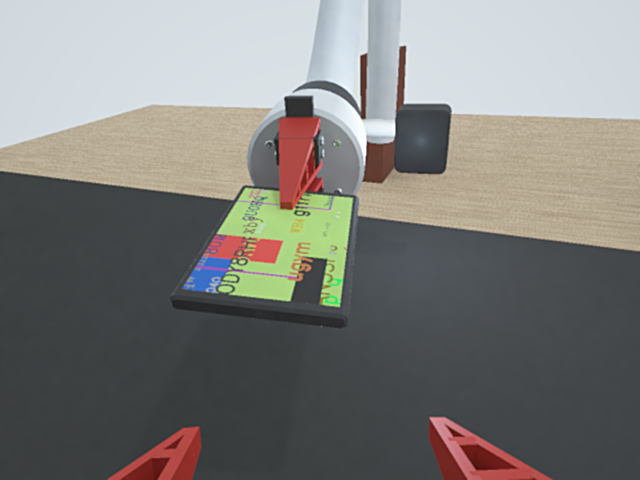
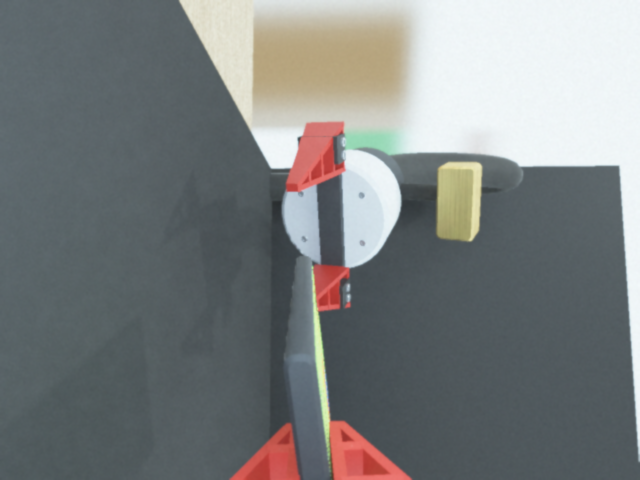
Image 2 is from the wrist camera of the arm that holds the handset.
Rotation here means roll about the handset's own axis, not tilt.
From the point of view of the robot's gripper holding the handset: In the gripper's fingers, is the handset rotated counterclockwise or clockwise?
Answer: counterclockwise
